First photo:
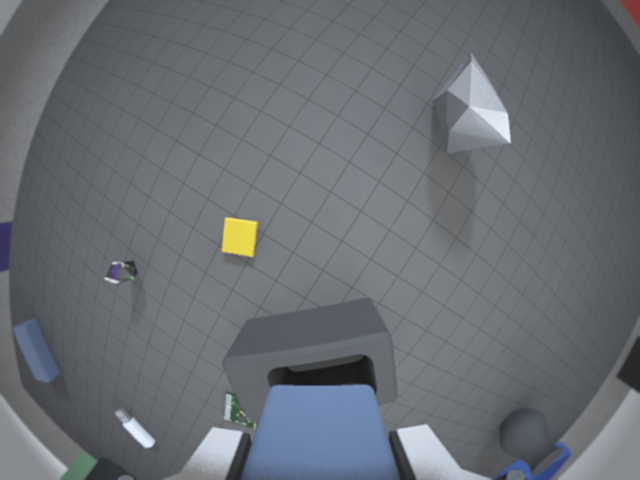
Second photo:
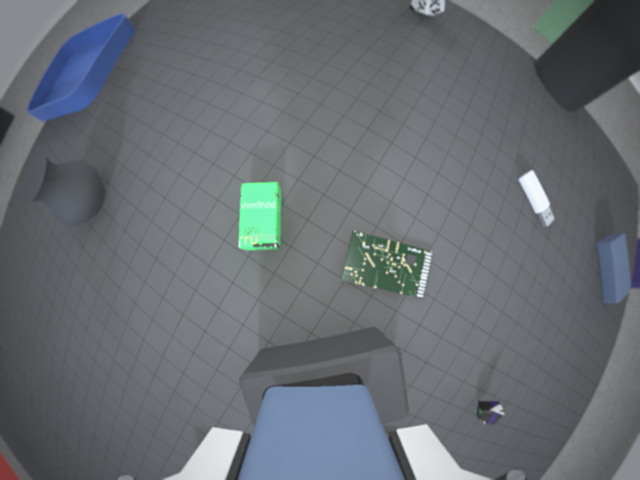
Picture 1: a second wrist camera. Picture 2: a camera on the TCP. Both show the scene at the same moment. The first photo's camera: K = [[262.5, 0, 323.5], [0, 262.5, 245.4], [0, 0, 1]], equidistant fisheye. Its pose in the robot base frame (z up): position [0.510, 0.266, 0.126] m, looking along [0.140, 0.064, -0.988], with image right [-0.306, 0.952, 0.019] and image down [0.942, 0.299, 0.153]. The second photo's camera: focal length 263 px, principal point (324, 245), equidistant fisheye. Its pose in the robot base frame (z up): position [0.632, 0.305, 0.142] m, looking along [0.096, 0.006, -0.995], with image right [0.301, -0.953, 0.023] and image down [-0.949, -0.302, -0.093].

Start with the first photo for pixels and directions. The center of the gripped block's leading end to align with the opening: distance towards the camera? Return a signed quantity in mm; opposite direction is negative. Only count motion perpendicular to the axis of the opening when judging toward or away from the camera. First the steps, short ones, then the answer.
The first photo: leading end at (321, 408), opening at (323, 386)
The second photo: leading end at (317, 409), opening at (315, 406)
Let g be the gap along the axis, d the offset away from the first photo's camera, and s the offset to the right in the first photo
s ≈ -0.8 mm
In the first photo it looks 8.6 mm out along the axis: 0.64 g + 0.77 d = 8.6
In the second photo it looks 1.4 mm out along the axis: 0.5 g - 0.87 d + 0.03 s = 1.4
Solving: g = 9.1 mm, d = 3.6 mm
=> 3.6

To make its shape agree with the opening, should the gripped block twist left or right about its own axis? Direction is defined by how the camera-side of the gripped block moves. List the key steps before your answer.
Across its leading end, its midline runs from (271, 406) to (371, 406)
Matched to the opening, that would run from (273, 413) to (371, 399)
So it's rolled about 11° right
=> Left

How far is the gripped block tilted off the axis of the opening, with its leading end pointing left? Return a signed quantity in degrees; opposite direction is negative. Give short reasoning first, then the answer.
Leading end at (321, 408)
30 mm back along its center line: (320, 467)
If it were straight, that would be at (322, 471)
The difference has a component of 1.6 px left
At about 3.45 px/mm, that's 1.6 / 3.45 = 0.5 mm
Its back end leans asin(0.5 / 30) = 1° that way, so its leading end points right
=> -1

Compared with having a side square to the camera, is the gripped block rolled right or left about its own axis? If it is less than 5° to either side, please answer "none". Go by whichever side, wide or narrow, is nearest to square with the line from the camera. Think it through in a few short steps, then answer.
Across its leading end, its midline runs from (271, 406) to (371, 406)
Square to the camera, that would run from (271, 405) to (371, 406)
So it's rolled about 1° left
=> none
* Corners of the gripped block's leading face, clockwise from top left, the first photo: (269, 384), (373, 384), (369, 425), (274, 425)
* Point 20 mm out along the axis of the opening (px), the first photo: (324, 421)
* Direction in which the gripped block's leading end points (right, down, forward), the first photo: [0.00, -0.07, 1.00]
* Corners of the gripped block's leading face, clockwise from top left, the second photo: (265, 386), (368, 384), (365, 427), (270, 429)
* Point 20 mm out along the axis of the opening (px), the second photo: (315, 432)
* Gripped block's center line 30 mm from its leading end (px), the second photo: (319, 464)
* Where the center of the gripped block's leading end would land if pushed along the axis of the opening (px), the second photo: (317, 399)
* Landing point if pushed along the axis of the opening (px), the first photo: (321, 393)

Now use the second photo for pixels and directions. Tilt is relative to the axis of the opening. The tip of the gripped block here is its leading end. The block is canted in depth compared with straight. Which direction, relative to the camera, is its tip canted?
Toward the camera

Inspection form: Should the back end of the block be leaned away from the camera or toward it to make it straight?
The back end should be leaned 5° toward the camera.
